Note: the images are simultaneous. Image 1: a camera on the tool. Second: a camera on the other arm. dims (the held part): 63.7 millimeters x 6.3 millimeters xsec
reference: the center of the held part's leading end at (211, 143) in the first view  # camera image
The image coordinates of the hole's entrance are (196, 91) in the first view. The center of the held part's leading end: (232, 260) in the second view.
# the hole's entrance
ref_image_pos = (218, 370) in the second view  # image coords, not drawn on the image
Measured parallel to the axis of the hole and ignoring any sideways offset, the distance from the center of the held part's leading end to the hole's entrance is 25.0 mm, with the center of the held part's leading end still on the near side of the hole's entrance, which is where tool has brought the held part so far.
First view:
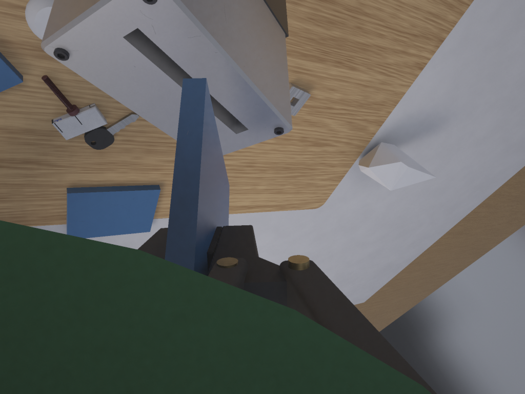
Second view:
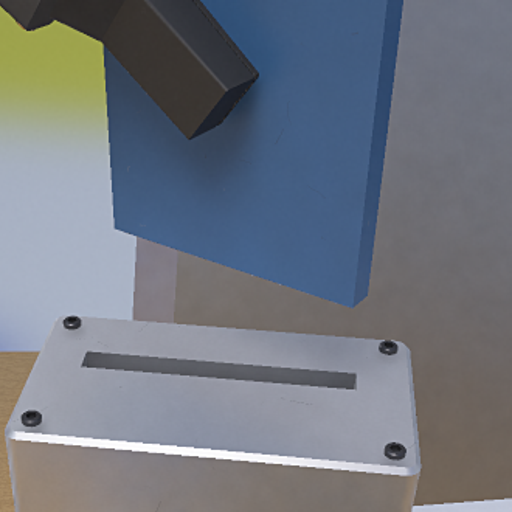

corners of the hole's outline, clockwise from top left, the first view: (122, 37), (137, 27), (248, 129), (236, 134)
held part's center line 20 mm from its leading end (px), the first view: (208, 195)
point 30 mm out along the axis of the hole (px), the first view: (192, 159)
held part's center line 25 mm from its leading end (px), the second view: (235, 151)
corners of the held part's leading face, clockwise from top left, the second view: (114, 229), (131, 219), (367, 296), (352, 309)
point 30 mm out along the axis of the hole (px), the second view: (222, 253)
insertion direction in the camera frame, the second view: [-0.01, 0.78, 0.63]
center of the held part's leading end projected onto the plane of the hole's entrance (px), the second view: (228, 355)
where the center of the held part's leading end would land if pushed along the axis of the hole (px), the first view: (213, 87)
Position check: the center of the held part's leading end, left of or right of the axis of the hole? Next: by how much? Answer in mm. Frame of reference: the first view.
6 mm right
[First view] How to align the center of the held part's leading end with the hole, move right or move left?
left
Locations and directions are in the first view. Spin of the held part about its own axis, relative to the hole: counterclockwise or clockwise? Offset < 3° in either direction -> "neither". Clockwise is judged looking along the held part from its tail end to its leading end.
clockwise
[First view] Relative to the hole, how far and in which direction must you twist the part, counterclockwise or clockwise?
Twist it 29° counterclockwise.
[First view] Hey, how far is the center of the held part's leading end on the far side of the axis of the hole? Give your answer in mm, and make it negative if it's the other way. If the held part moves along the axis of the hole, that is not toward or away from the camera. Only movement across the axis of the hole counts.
-3
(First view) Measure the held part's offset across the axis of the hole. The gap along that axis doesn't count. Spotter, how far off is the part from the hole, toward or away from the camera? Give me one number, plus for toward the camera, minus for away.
+3 mm
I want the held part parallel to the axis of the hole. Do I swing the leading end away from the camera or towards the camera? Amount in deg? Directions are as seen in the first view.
1° towards
